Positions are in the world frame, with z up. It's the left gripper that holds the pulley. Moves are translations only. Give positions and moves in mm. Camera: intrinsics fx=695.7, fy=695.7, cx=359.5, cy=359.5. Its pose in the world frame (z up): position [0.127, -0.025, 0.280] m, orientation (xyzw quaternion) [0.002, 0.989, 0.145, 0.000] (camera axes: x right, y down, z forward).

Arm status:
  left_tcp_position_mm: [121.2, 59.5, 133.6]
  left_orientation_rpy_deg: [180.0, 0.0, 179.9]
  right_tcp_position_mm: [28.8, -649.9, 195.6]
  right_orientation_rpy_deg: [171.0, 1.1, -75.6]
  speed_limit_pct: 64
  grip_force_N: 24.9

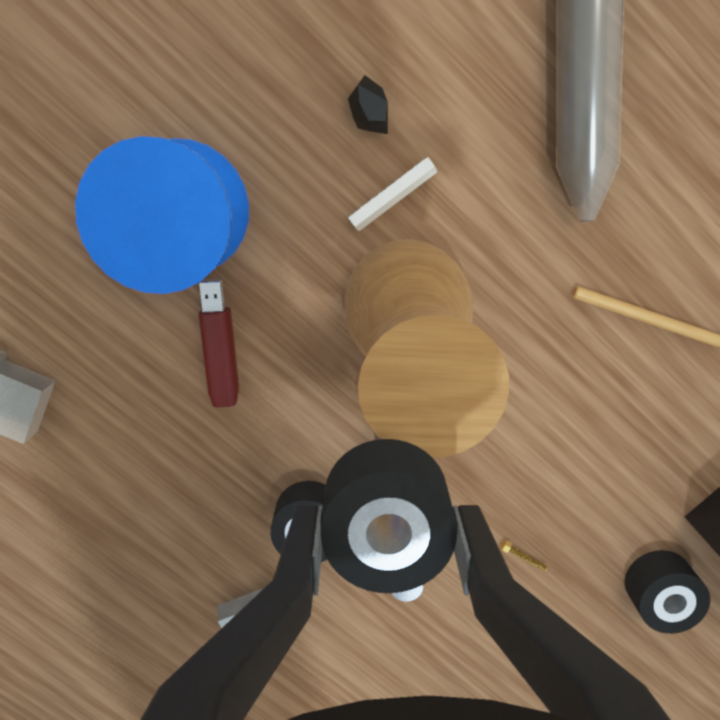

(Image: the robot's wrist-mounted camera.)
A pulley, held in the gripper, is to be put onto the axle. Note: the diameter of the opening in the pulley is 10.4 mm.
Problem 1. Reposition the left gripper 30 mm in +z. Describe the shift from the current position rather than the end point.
[0.0, 0.0, 30.0]
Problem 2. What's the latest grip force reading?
24.9 N
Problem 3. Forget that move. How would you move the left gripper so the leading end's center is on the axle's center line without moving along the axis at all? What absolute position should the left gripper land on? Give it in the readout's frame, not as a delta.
[115.3, 89.7, 133.6]
